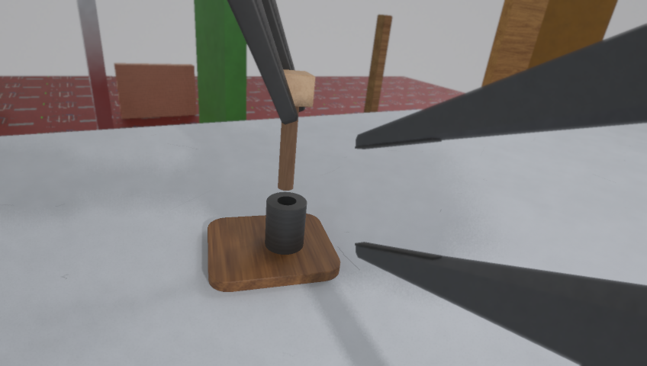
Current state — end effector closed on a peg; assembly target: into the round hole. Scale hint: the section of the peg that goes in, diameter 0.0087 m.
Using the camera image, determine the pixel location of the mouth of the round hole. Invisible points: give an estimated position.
(286, 200)
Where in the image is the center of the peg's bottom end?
(285, 187)
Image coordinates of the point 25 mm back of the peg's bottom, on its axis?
(288, 144)
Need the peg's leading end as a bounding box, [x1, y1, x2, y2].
[277, 184, 293, 190]
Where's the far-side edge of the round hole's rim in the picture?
(287, 196)
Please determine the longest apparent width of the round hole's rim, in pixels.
19
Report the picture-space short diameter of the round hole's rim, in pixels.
9
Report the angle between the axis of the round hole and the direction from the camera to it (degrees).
62
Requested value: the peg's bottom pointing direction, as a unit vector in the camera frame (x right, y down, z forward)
[-0.10, 0.92, 0.38]
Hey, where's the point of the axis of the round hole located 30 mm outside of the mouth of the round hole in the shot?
(289, 150)
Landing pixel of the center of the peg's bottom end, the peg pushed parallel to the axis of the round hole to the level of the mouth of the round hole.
(284, 199)
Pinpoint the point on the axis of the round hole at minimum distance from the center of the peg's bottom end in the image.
(287, 188)
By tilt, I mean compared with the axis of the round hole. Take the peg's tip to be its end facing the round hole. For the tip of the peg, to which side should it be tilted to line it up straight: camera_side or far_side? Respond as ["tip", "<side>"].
["tip", "far_side"]
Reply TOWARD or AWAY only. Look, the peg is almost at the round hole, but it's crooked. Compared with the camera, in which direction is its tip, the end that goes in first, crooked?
TOWARD
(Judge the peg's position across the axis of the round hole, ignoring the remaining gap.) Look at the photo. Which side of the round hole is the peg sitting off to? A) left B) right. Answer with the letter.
A
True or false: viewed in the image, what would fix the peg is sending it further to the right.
True
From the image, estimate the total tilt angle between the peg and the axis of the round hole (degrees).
2
